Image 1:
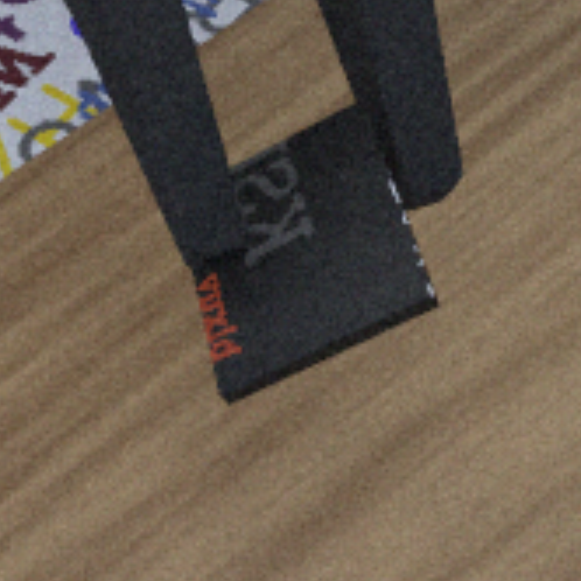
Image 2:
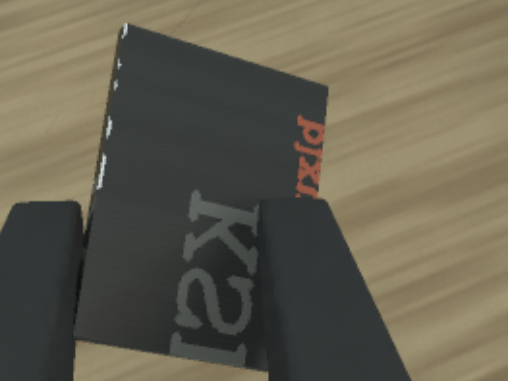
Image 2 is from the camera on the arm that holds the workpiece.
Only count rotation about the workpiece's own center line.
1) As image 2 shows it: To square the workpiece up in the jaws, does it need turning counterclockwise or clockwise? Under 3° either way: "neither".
Counterclockwise

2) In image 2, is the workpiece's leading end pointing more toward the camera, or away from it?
Away

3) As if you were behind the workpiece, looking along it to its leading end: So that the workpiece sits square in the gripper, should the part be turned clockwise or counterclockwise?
Counterclockwise
